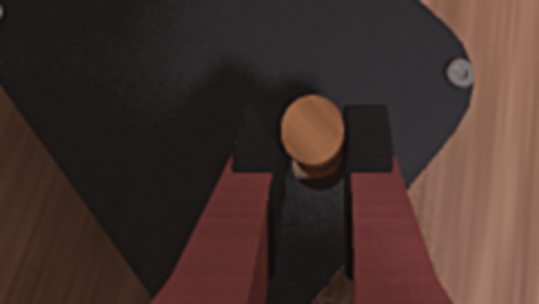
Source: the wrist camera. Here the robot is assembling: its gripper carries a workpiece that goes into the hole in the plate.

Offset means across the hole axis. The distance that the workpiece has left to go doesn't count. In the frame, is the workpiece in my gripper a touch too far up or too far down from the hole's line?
down
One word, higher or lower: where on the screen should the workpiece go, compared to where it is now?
higher
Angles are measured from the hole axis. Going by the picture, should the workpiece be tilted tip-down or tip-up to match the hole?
tip-down
